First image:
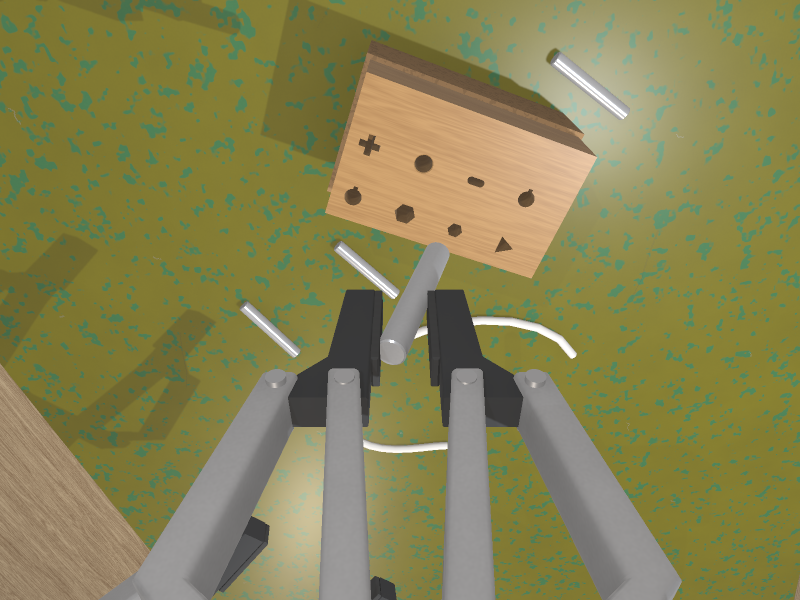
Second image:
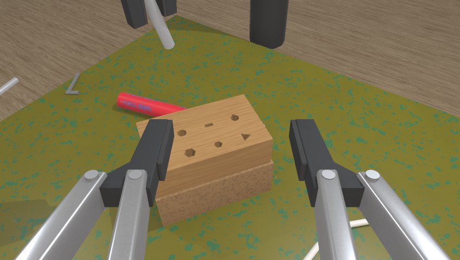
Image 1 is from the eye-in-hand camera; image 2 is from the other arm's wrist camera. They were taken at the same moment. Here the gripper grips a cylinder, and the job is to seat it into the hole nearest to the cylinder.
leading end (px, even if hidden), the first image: (437, 252)
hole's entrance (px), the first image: (423, 163)
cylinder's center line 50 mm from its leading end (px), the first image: (393, 346)
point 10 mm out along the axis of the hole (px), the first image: (424, 171)
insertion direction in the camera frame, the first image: [0.00, -0.54, 0.84]
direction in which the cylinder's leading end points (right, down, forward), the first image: [0.27, -0.55, 0.79]
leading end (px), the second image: (169, 45)
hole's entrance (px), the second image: (181, 132)
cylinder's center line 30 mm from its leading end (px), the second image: (154, 13)
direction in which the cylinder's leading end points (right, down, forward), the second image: [0.19, 0.52, 0.83]
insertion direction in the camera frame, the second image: [0.01, 0.70, 0.71]
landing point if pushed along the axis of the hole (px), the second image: (182, 131)
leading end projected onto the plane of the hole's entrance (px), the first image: (427, 163)

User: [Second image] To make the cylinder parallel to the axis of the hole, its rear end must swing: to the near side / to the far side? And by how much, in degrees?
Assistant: far side, 10°

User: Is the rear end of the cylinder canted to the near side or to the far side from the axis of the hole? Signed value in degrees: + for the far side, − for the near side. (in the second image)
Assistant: -10

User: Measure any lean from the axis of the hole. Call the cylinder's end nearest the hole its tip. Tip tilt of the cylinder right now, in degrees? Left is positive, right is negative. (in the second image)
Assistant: -13°

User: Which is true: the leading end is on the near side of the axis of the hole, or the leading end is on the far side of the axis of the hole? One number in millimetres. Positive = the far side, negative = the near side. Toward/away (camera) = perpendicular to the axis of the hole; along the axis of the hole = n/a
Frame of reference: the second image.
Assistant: 1.1

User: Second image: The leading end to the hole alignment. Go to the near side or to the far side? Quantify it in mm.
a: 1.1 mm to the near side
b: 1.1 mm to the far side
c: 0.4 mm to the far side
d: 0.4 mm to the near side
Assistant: a
